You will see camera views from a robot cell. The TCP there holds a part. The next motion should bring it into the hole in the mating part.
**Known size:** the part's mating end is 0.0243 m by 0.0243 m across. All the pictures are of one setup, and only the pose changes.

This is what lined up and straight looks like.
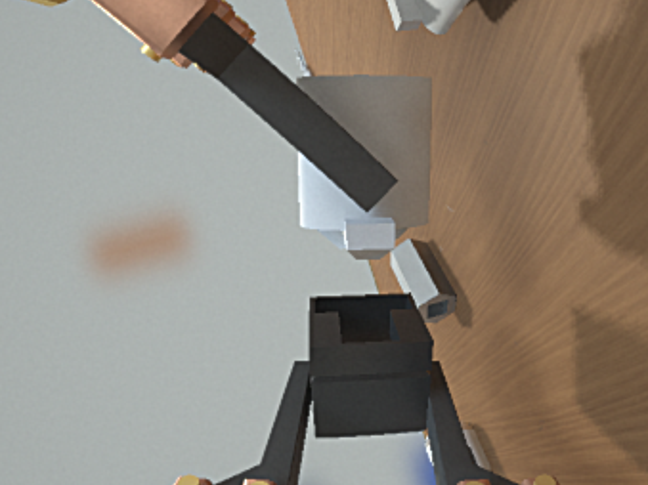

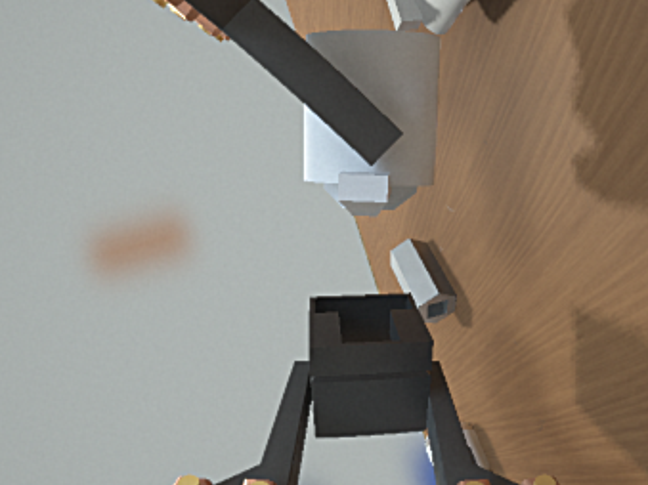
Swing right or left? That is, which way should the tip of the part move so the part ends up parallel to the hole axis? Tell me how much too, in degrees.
Right, 2°
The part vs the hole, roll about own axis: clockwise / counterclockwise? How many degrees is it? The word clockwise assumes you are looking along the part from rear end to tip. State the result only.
Clockwise, 12°
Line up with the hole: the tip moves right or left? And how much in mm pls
Left, 0.5 mm
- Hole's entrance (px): x=365, y=317
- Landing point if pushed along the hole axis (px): x=367, y=316
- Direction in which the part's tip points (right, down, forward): [-0.03, 0.95, 0.31]

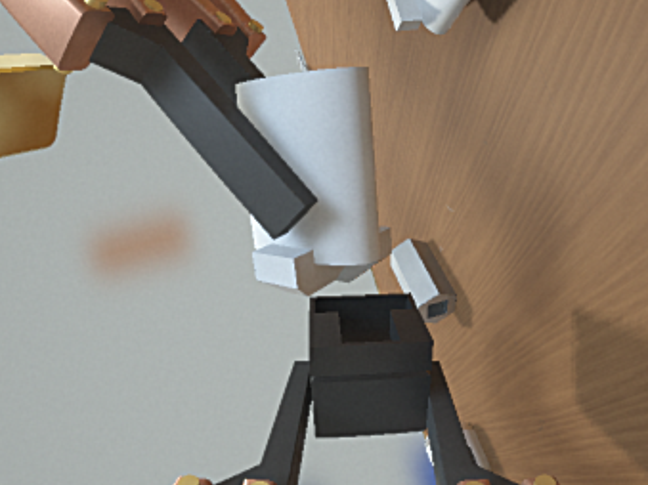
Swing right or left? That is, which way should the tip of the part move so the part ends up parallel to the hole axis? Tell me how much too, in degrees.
Left, 4°
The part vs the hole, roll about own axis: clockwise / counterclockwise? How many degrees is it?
Clockwise, 38°
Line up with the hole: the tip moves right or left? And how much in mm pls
Right, 11.6 mm
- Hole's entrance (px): x=365, y=317
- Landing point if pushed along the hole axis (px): x=320, y=354
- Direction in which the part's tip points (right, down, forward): [0.07, 0.93, 0.35]
